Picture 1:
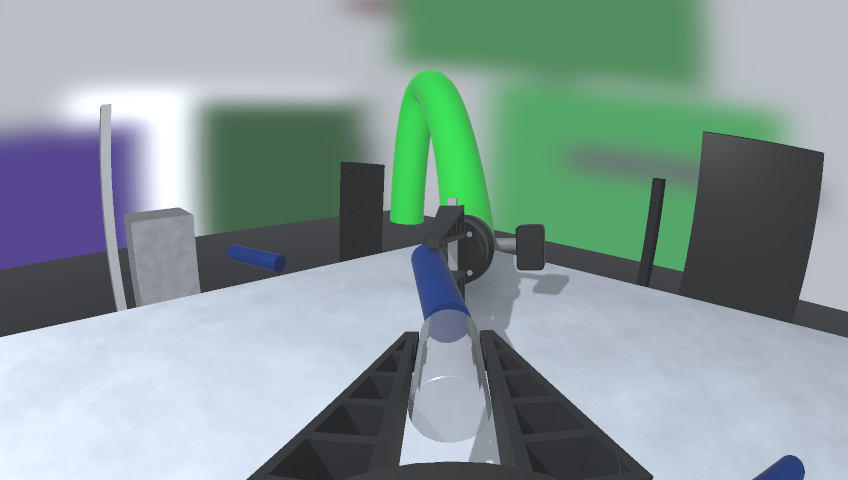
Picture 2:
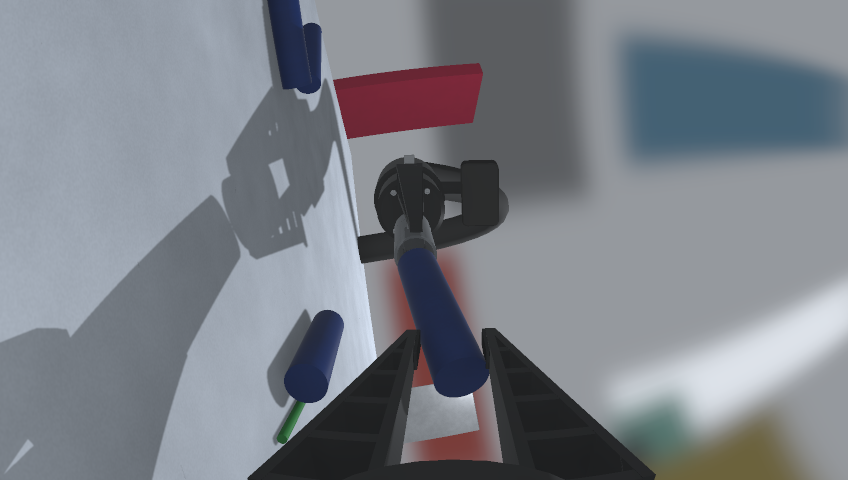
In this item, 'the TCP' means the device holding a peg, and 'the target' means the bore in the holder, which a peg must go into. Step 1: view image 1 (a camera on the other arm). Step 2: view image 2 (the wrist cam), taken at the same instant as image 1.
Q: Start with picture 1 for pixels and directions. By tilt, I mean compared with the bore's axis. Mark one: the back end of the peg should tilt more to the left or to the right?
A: right
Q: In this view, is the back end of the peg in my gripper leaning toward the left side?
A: Yes
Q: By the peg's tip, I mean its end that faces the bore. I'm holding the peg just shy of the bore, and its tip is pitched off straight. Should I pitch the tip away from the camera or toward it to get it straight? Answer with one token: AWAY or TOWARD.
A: TOWARD
